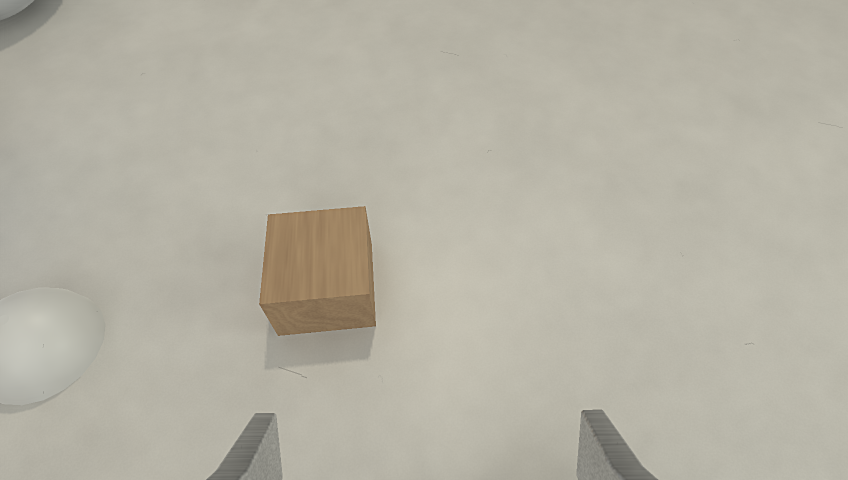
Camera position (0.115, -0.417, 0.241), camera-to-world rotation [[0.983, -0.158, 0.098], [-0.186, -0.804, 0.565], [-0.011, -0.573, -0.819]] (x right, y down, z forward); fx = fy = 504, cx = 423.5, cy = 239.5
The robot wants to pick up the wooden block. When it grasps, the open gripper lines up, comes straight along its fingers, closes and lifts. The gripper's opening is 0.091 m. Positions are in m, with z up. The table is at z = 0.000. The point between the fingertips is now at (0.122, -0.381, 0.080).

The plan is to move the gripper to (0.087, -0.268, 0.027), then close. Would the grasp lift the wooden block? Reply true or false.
true

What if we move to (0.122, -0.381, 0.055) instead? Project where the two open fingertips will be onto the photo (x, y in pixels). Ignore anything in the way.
(297, 463) and (561, 461)
